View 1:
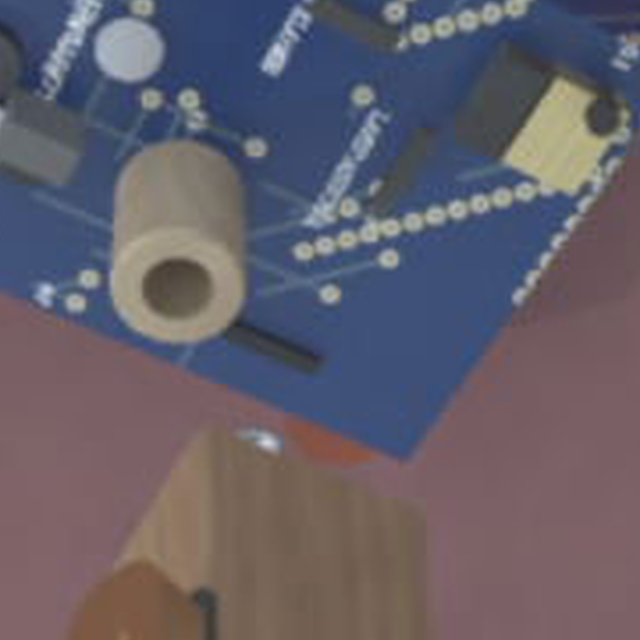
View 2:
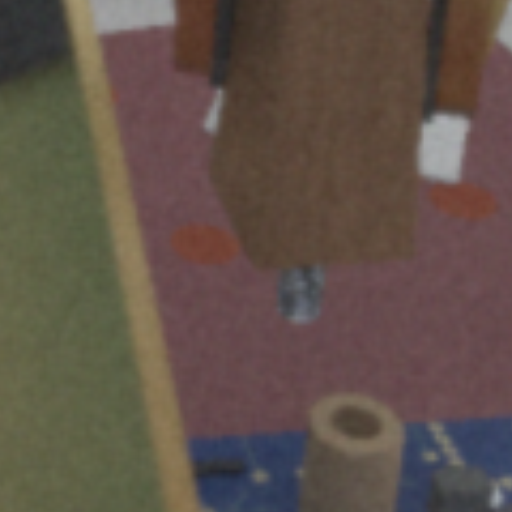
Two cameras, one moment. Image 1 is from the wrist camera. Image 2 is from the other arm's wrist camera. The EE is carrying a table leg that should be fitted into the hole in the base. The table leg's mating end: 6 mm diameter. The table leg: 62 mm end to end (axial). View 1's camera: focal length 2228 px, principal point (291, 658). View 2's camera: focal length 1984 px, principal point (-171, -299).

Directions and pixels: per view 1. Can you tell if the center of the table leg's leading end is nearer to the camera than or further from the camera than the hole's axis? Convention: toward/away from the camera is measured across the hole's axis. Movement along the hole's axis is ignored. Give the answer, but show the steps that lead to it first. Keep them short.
View 1: leading end at (251, 454), hole at (178, 289)
View 2: leading end at (298, 309), hole at (356, 422)
Let g be the gap along the axis, d the offset away from view 1's camera, and s the offset to the right in view 1
s ≈ 6.8 mm
In view 1 it looks 14.6 mm out along the axis: 0.54 g + 0.84 d - 0.02 s = 14.6
In view 2 it looks 12.7 mm out along the axis: 0.79 g + 0.38 d - 0.49 s = 12.7
Solving: g = 17.2 mm, d = 6.5 mm
=> further

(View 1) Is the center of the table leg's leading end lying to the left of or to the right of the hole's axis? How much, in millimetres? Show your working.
Leading end at (251, 454), hole at (178, 289)
Gap along the axis ≈ 17.3 mm
Pushed straight in, it lands at (249, 346)
Its miss has a component of 71.5 px to the right
Scale that way ≈ 10.51 px/mm
Offset = 71.5 / 10.51 = 6.8 mm
=> 6.8 mm right
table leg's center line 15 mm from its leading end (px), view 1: (258, 558)
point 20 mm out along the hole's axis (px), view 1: (175, 415)
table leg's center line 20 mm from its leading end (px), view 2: (311, 184)
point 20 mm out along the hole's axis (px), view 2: (371, 300)
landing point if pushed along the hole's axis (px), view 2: (286, 414)
